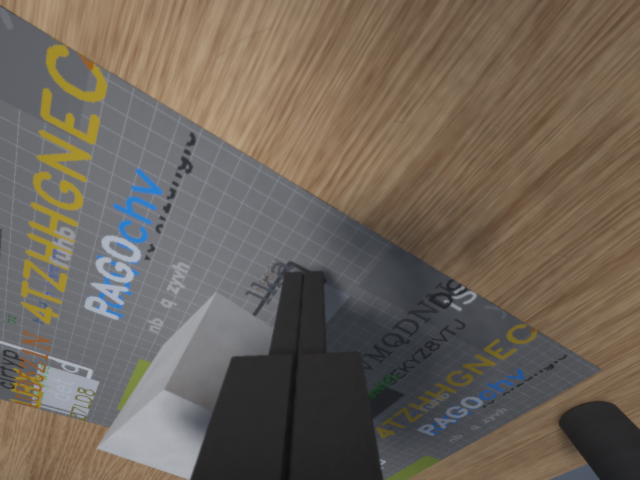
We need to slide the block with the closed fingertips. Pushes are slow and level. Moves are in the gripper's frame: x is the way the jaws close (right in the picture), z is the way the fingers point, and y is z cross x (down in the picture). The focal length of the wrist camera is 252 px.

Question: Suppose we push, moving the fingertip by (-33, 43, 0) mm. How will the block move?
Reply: It slides, and turns clockwise by about 10° (seen from above).
